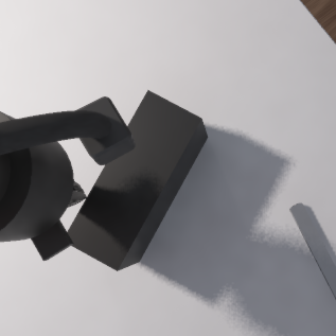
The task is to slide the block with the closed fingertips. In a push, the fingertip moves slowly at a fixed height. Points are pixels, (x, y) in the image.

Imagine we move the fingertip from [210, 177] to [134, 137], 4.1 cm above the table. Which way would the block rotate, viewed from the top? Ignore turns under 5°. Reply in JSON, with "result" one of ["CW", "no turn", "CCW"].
{"result": "CCW"}
